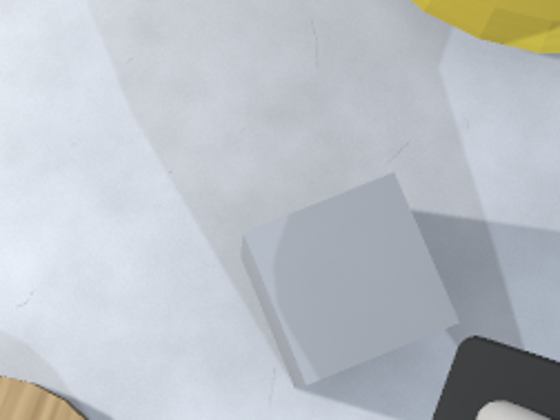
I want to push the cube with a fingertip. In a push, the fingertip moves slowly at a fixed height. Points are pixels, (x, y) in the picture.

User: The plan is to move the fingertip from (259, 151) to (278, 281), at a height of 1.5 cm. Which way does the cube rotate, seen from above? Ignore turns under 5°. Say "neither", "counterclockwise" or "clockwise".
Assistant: counterclockwise
